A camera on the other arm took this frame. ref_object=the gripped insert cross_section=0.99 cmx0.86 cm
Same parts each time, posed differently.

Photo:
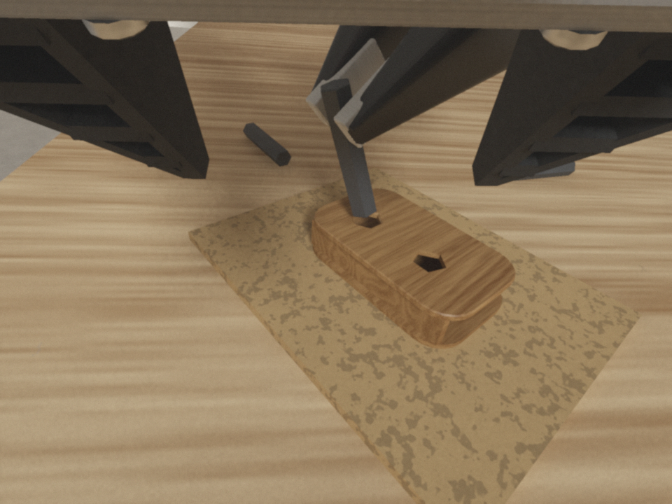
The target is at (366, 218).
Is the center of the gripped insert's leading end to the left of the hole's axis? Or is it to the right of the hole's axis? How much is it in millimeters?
1 mm left

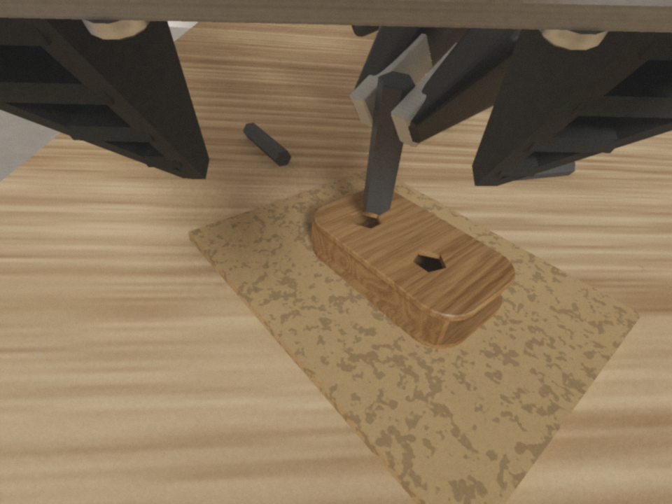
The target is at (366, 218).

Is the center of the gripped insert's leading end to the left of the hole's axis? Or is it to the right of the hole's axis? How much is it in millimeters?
3 mm right

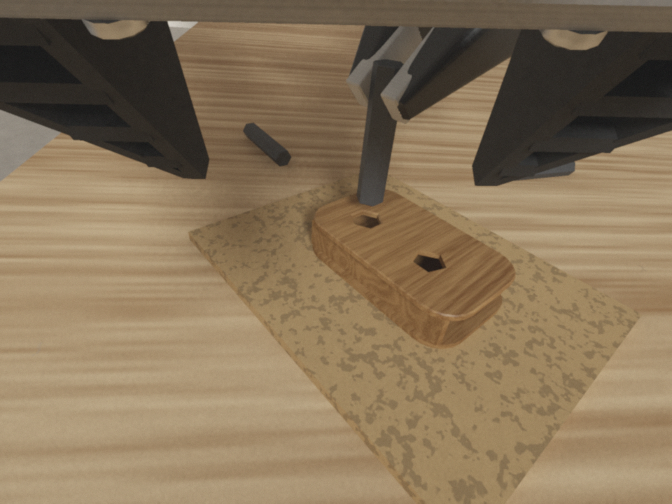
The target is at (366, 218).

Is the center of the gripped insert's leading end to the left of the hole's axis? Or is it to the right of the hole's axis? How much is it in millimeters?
0 mm

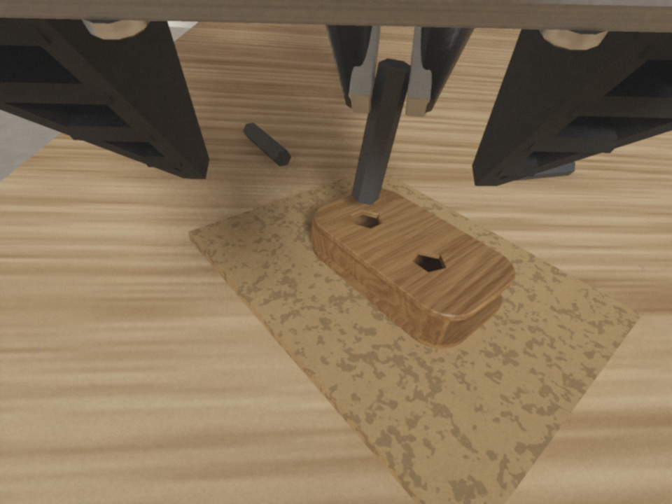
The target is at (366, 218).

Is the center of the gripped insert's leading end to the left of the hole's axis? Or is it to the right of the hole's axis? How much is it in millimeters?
2 mm left

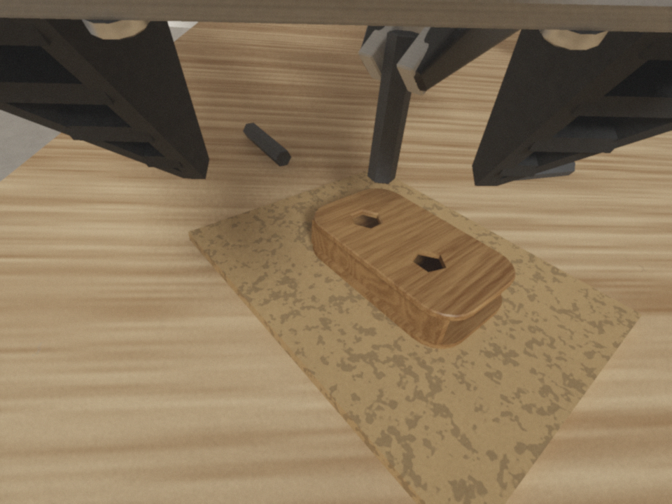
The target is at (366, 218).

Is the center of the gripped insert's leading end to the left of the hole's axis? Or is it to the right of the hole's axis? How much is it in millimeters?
3 mm right

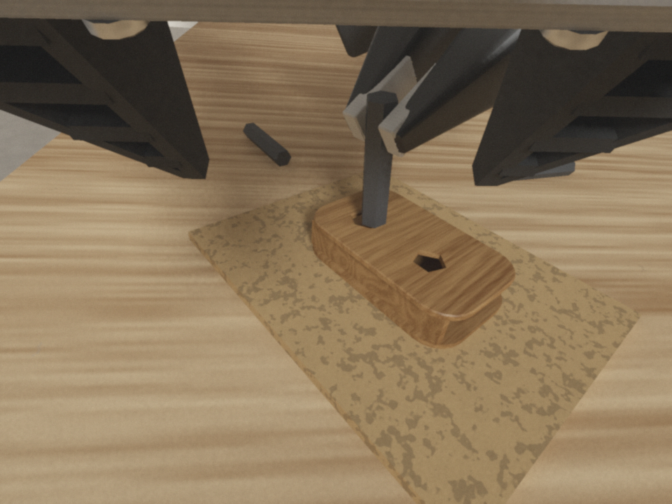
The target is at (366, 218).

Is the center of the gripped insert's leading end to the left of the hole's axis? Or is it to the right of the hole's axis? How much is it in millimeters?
3 mm right

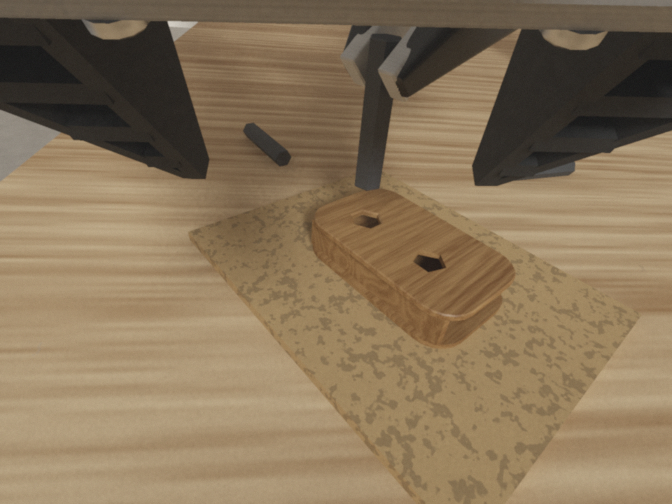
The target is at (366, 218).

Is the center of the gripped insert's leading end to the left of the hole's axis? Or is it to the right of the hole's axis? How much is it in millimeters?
2 mm left

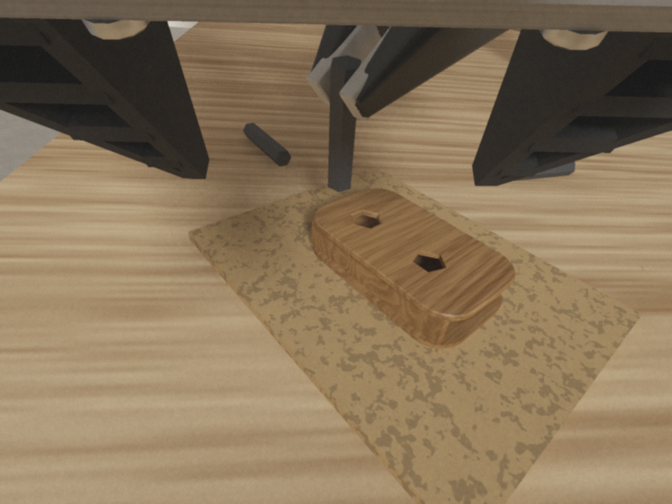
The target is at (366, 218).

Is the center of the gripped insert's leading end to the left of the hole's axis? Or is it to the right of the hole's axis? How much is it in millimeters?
12 mm left
